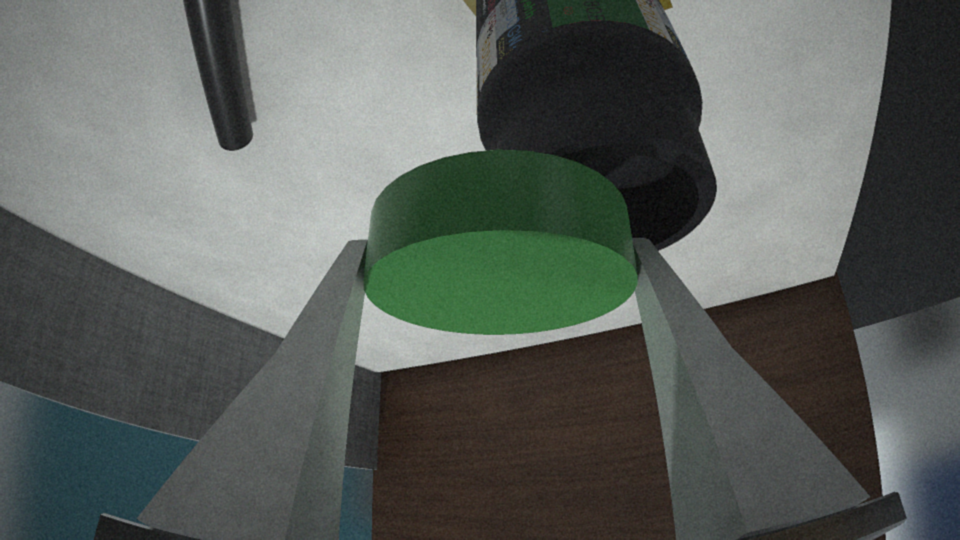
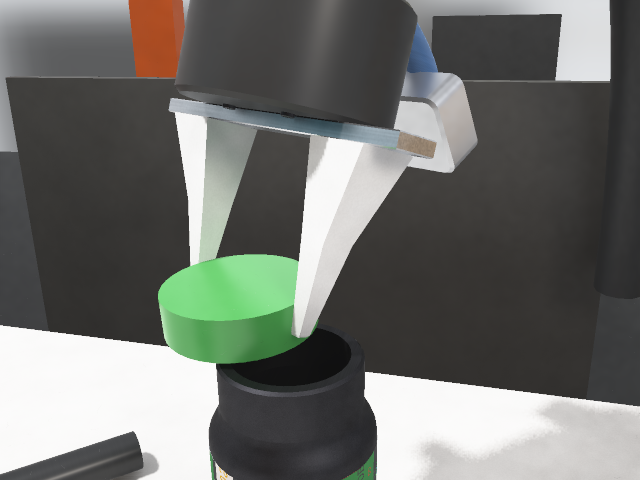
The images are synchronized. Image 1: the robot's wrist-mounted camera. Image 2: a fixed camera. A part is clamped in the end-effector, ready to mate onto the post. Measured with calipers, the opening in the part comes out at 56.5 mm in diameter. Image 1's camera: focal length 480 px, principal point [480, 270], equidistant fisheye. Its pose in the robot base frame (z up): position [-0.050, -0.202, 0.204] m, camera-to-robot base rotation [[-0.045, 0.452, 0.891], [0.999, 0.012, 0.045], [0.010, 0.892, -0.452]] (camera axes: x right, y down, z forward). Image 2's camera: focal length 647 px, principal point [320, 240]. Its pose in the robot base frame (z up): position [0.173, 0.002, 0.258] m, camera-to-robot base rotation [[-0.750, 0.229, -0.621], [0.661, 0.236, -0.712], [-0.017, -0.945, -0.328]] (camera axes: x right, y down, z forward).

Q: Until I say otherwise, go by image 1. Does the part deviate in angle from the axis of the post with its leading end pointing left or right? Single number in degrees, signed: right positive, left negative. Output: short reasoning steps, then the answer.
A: Leading end at [499, 228]
10 mm back along its center line: [500, 267]
If it were straight, that would be at [500, 266]
The difference has a component of 0.8 px left
At about 4.39 px/mm, that's 0.8 / 4.39 = 0.2 mm
Its rear end leans asin(0.2 / 10) = 1° that way, so its leading end points right
Answer: 1
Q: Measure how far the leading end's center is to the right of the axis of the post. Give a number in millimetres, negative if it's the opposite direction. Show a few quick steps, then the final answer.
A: Leading end at [499, 228], post at [610, 214]
Gap along the axis ≈ 3.2 mm
Pushed straight on, it lands at [498, 217]
Its miss has a component of 111.5 px left
Scale that way ≈ 4.15 px/mm
Offset = 111.5 / 4.15 = 26.9 mm
Answer: -26.9
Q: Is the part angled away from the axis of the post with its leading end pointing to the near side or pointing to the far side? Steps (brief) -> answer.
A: If it were straight, the part would be seen about 58° from end-on
It's seen about 61° from end-on
Its rear end leans 61 - 58 = 3° to the far side, so its leading end points to the near side
Answer: Near side
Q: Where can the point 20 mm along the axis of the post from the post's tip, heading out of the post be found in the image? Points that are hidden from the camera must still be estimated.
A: [622, 289]
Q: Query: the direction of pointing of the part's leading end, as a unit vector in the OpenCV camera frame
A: [0.00, -0.91, 0.41]
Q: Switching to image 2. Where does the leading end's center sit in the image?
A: [242, 323]
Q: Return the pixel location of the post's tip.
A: [290, 353]
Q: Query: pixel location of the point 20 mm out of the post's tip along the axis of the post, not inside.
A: [288, 303]
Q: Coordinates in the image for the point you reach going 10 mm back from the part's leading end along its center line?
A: [239, 300]
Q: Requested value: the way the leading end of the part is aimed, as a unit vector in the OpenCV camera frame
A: [0.06, 0.93, 0.35]
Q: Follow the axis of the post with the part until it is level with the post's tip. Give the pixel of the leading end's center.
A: [242, 330]
